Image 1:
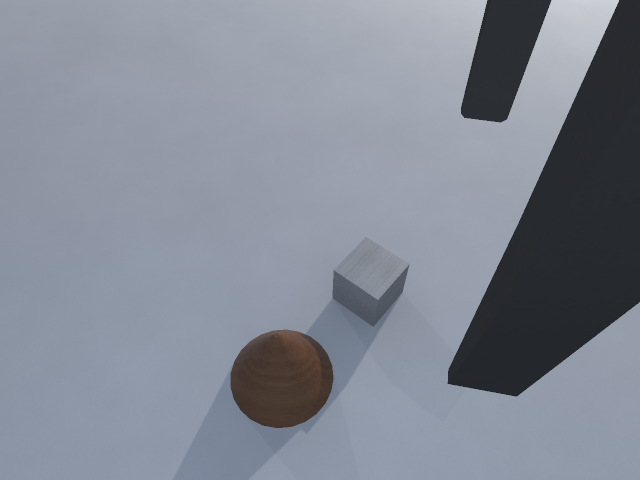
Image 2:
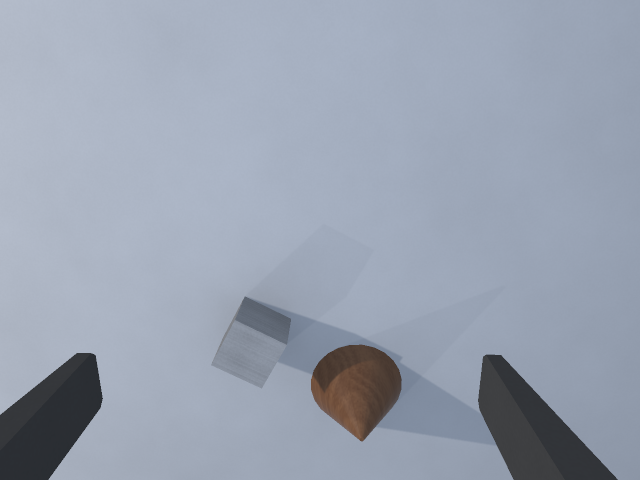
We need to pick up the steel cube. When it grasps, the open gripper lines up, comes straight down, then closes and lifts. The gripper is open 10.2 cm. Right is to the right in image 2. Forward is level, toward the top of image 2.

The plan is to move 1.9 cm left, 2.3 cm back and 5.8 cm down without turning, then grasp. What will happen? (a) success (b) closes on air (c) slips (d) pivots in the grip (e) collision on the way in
b

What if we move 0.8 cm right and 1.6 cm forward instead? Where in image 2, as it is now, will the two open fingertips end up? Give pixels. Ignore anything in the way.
[122, 324] and [519, 325]

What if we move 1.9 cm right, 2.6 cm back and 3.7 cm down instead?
[209, 380] and [492, 381]

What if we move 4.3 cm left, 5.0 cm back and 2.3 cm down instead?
[29, 462] and [320, 464]

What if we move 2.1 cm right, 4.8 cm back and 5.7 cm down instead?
[229, 399] and [475, 400]
